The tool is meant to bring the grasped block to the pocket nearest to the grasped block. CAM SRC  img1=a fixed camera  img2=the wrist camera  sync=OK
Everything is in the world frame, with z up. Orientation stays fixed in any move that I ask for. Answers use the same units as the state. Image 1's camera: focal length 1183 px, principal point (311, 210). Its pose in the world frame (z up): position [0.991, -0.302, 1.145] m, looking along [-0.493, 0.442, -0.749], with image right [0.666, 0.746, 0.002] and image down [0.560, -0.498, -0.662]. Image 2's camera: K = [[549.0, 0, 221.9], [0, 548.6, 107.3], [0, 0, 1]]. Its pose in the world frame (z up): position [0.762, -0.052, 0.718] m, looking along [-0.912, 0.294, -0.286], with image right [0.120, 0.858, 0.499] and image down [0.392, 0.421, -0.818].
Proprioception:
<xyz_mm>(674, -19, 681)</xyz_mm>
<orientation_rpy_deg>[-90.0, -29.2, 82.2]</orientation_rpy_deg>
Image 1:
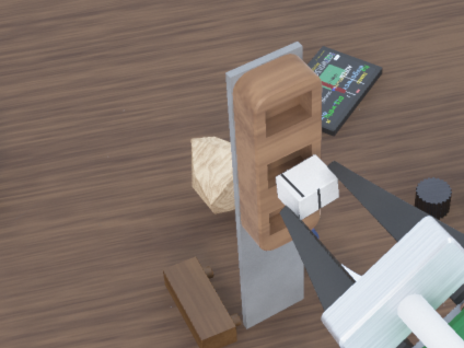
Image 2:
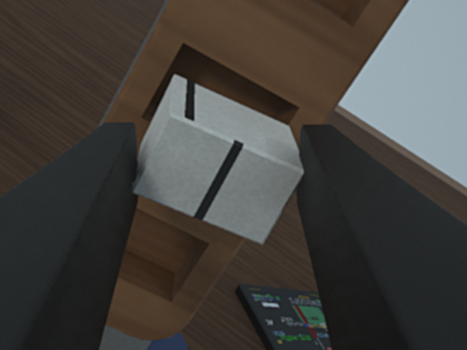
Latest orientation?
[-90.0, -29.2, 82.2]
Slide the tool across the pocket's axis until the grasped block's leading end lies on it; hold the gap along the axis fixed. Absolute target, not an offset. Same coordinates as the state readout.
(674, -19, 684)
